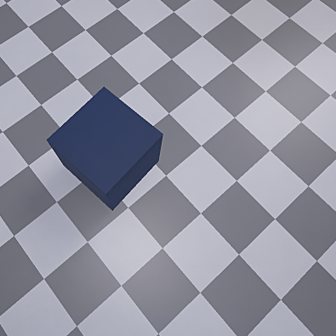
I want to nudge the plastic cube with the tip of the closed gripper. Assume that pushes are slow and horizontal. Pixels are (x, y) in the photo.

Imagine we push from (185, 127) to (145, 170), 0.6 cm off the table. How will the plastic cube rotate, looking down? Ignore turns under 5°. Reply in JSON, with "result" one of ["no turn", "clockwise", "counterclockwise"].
{"result": "clockwise"}
